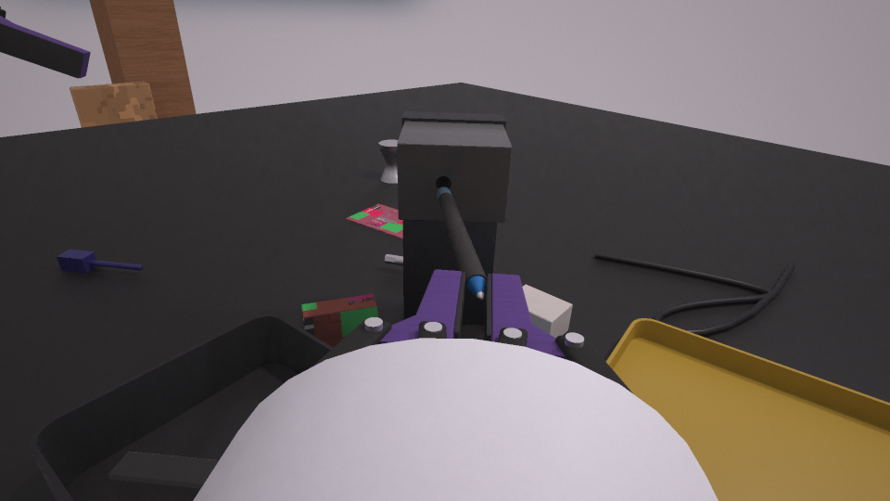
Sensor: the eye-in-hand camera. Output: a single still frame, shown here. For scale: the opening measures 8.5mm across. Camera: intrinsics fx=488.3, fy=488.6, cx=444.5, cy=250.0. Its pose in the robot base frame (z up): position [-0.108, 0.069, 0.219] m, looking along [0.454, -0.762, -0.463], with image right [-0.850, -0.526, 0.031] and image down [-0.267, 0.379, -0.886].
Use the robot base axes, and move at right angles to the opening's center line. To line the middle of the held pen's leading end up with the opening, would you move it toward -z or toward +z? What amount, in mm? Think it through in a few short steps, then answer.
Move to the right ≈ -0.1 mm, along [-0.85, -0.52, 0.00]
Move away from the viewer ≈ -5.0 mm, along [0.00, 0.00, -1.00]
z: -0.1 × 0.0 + -5.0 × -1.0 = 5.0 mm
Answer: +z, 5.0 mm
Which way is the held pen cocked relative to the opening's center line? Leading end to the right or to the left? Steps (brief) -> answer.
Leading end at (443, 193)
50 mm back along its center line: (454, 223)
If it were straight, that would be at (442, 233)
The difference has a component of 11.8 px to the right
At about 2.24 px/mm, that's 11.8 / 2.24 = 5.3 mm
Its back end leans asin(5.3 / 50) = 6° that way, so its leading end points to the left
Answer: Left
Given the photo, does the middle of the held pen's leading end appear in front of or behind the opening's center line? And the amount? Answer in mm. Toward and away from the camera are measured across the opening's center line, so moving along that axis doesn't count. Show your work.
Leading end at (443, 193), opening at (443, 183)
Gap along the axis ≈ 1.4 mm
Pushed straight in, it lands at (443, 192)
Its miss has a component of 8.8 px away from the viewer
Scale that way ≈ 1.75 px/mm
Offset = 8.8 / 1.75 = 5.0 mm
Answer: Behind, 5.0 mm
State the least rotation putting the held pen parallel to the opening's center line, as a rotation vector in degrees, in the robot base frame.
[-5, -3, -6]
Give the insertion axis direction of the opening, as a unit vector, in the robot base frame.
[0.52, -0.85, 0.00]
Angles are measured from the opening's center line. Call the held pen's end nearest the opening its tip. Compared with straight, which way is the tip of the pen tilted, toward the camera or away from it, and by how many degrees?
Away from the camera, 6°
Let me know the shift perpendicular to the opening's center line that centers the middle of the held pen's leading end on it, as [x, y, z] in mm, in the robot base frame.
[0.1, 0.0, 5.0]
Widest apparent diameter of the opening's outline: 16 px
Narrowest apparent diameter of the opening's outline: 15 px
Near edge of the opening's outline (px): (443, 176)
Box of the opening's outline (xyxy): [435, 176, 451, 191]
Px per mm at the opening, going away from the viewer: 1.8
